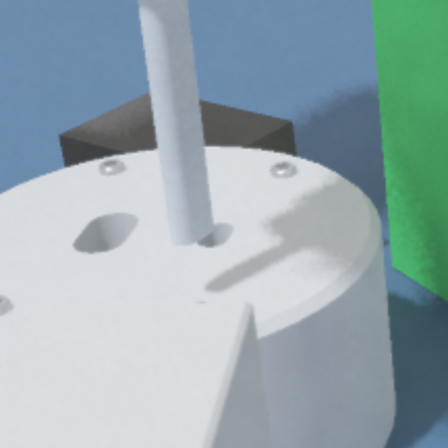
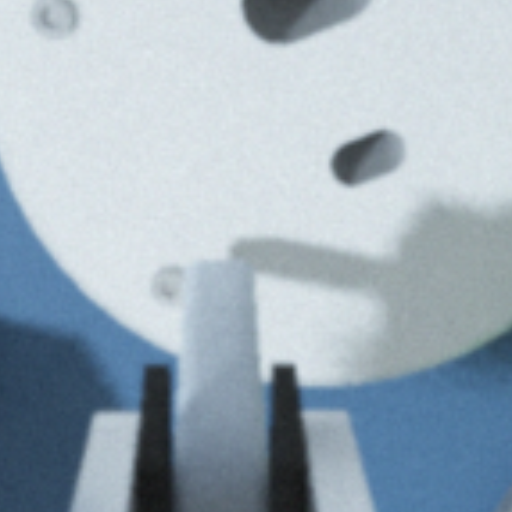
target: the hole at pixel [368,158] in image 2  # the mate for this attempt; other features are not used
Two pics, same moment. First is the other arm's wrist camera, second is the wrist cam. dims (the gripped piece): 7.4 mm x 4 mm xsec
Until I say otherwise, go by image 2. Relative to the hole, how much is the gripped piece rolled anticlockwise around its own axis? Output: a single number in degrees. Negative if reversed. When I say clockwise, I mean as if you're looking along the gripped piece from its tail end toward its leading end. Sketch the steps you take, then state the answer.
Across its leading end, its midline runs from (184, 278) to (254, 277)
Matched to the hole, that would run from (186, 290) to (252, 265)
So it's rolled about 21° clockwise
So: -21

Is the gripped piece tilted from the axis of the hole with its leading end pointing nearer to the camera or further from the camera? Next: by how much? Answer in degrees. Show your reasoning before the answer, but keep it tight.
If it were straight, the gripped piece would be seen about 20° from end-on
It's seen about 21° from end-on
Its tail end leans 21 - 20 = 1° further from the camera, so its leading end points nearer to the camera
So: nearer, 1°

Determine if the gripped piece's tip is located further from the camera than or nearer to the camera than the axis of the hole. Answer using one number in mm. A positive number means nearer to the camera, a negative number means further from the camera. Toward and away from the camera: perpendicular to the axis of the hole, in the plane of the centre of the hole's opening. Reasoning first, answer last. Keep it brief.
Image 2: leading end at (219, 277), hole at (368, 158)
Image 1: leading end at (192, 234), hole at (215, 235)
Let g be the gap along the axis, d the offset away from image 2's camera, and s the offset to the right in image 2
s ≈ -16.4 mm
In image 2 it looks 7.3 mm out along the axis: 0.28 g + 0.94 d + 0.18 s = 7.3
In image 1 it looks 0.5 mm out along the axis: 0.89 g - 0.26 d + 0.36 s = 0.5
Solving: g = 9.6 mm, d = 8.1 mm
So: -8.1

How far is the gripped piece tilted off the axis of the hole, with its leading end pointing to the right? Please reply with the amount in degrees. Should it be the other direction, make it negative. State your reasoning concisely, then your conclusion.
Leading end at (219, 277)
30 mm back along its center line: (220, 406)
If it were straight, that would be at (212, 402)
The difference has a component of 7.8 px to the right
At about 11.75 px/mm, that's 7.8 / 11.75 = 0.7 mm
Its tail end leans asin(0.7 / 30) = 1° that way, so its leading end points to the left
So: -1

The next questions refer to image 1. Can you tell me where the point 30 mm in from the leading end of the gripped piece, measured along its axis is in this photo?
(166, 31)

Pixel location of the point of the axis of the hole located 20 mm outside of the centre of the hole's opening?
(198, 117)

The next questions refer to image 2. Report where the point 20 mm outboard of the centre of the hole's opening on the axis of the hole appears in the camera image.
(383, 217)

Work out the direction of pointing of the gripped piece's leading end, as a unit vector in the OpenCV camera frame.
[0.01, -0.49, 0.87]

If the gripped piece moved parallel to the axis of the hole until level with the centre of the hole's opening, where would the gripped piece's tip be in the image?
(221, 247)

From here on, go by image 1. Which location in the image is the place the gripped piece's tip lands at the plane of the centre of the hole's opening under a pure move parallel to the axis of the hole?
(201, 292)

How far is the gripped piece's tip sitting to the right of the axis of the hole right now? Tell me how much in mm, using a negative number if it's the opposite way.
-3.3
